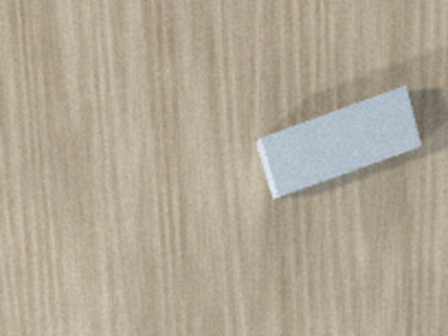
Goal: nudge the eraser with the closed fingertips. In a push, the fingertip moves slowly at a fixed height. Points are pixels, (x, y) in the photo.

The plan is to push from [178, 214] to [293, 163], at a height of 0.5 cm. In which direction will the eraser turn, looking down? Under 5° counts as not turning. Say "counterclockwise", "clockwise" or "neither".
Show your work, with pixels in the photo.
In the photo, it goes mostly right.
The center of mass is at [337, 144].
The push's line passes through the center of mass.
Pushing right, through the center of mass, slides it with almost no turn.
Answer: neither
